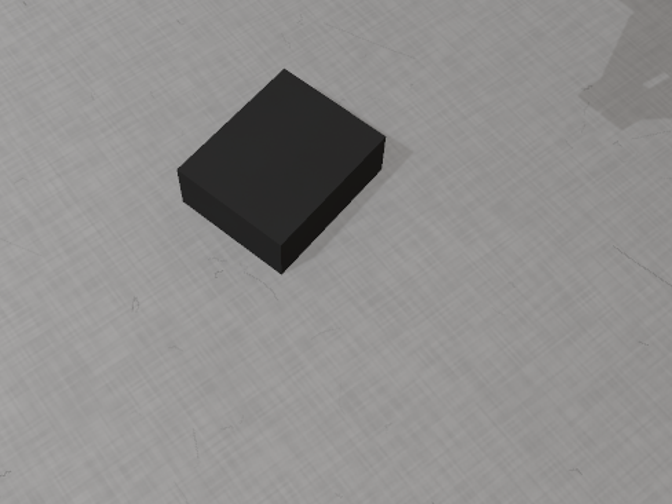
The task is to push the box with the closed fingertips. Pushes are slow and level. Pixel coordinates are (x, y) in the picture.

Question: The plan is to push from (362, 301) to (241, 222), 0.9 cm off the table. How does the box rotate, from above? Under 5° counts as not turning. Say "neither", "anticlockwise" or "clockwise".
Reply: clockwise
